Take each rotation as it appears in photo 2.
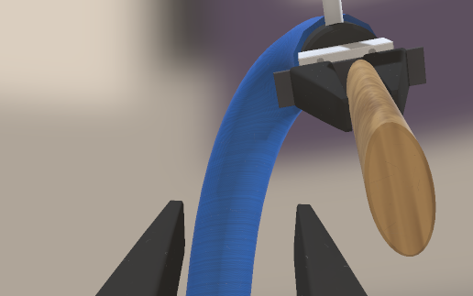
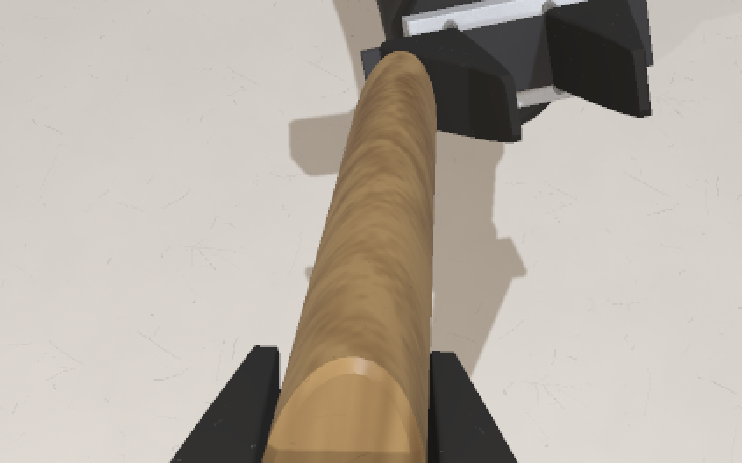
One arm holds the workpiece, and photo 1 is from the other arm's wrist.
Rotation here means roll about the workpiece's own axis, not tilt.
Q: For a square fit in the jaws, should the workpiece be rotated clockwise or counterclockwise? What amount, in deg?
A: Counterclockwise, 5 deg

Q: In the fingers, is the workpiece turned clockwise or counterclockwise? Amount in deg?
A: Clockwise, 5 deg
